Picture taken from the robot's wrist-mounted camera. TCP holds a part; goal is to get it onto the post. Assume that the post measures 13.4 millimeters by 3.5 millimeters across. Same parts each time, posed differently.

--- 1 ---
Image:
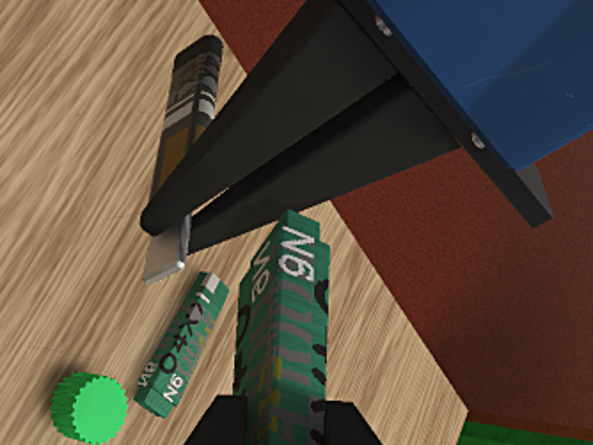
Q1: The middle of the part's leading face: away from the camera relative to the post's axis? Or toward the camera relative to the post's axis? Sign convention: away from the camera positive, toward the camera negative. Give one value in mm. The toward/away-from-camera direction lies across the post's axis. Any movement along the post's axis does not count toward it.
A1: -19.0
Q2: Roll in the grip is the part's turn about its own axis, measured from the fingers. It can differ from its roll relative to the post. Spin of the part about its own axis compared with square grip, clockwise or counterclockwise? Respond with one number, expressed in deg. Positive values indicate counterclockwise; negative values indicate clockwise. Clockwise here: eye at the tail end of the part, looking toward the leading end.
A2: -24
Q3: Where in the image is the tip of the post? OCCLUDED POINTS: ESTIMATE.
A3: (162, 275)
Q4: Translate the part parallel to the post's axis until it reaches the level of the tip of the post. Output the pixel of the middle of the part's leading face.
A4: (284, 235)

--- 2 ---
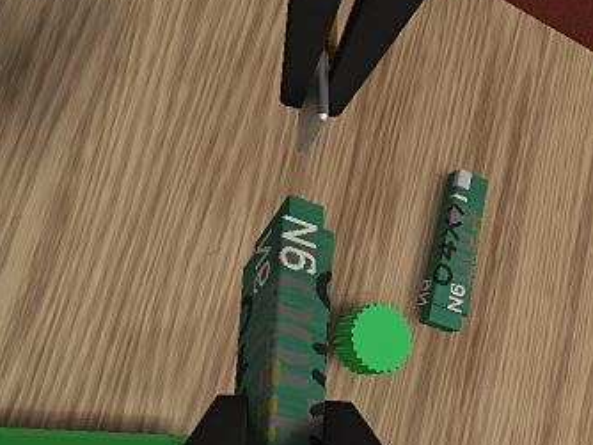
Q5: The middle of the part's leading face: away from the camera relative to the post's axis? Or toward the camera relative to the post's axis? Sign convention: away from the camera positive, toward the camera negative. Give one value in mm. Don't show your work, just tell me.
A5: 2.0
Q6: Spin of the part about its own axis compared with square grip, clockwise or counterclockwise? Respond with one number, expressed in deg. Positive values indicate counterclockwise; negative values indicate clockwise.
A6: -22
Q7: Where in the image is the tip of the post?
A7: (312, 136)
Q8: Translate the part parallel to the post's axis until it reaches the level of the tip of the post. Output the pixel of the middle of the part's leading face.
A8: (292, 142)

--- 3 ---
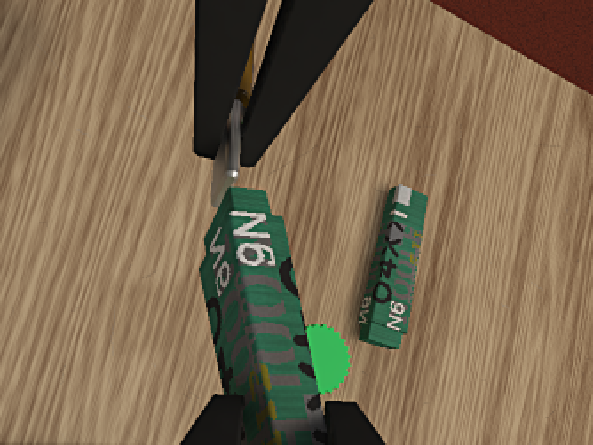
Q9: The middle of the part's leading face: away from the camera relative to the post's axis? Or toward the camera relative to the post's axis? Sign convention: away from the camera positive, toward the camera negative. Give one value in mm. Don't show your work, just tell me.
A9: -7.3
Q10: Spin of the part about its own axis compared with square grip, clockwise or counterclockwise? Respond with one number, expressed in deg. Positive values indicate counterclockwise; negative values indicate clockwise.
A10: -19
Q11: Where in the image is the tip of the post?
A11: (223, 192)
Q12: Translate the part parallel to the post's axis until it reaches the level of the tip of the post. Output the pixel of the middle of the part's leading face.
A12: (236, 171)

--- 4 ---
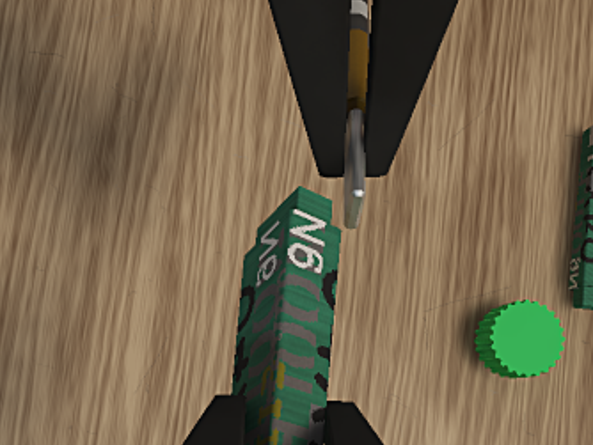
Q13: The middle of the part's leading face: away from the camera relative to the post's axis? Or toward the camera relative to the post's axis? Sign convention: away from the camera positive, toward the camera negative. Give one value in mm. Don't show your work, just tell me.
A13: -3.0
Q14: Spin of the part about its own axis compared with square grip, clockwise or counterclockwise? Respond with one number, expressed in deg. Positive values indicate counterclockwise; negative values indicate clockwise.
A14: -27
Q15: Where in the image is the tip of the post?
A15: (354, 213)
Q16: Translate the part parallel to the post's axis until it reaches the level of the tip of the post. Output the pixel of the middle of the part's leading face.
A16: (293, 205)

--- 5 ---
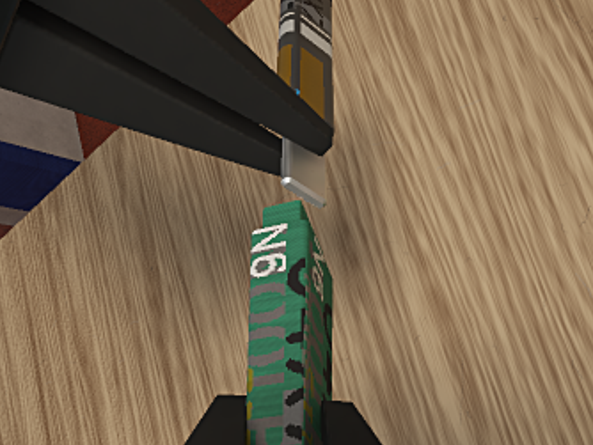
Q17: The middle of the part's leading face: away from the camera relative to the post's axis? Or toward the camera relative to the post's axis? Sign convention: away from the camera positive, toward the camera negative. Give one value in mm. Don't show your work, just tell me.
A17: -1.8
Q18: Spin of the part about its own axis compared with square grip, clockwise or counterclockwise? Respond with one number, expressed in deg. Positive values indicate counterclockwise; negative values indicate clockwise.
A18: 22
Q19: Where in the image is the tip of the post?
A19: (304, 195)
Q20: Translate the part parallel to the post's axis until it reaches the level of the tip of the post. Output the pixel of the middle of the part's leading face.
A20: (295, 189)

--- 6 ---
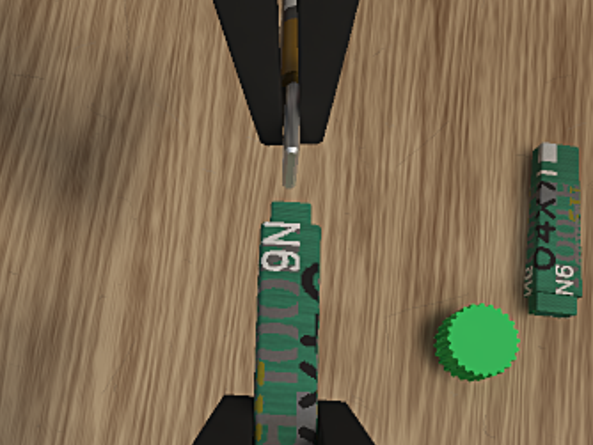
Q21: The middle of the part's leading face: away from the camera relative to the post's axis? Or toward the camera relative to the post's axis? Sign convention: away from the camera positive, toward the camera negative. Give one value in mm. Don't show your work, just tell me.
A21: 0.0
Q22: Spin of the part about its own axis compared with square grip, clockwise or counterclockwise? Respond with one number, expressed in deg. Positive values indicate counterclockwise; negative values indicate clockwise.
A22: 0
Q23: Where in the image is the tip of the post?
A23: (290, 171)
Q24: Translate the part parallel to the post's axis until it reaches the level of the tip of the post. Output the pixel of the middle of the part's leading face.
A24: (290, 171)

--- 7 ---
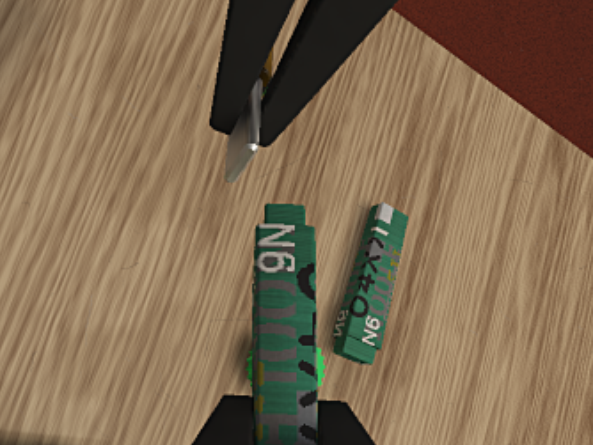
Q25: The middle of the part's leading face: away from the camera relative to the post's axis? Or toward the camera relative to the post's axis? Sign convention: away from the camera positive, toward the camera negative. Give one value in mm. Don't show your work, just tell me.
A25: 5.8
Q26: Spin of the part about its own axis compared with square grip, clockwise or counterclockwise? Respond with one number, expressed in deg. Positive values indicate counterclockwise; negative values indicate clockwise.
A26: 0
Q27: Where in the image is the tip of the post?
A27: (240, 166)
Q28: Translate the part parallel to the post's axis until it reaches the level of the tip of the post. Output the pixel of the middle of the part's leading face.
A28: (283, 187)

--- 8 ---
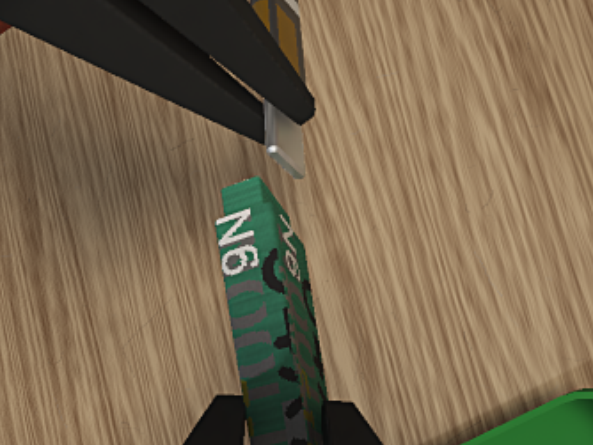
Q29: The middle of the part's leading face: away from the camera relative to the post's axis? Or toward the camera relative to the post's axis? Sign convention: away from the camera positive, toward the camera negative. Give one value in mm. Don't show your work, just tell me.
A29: -7.5
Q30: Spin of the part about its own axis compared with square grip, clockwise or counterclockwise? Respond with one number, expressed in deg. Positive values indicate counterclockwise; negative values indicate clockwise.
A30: 24
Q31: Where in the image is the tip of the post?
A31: (286, 165)
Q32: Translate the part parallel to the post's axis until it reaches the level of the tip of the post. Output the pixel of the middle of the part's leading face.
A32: (253, 144)
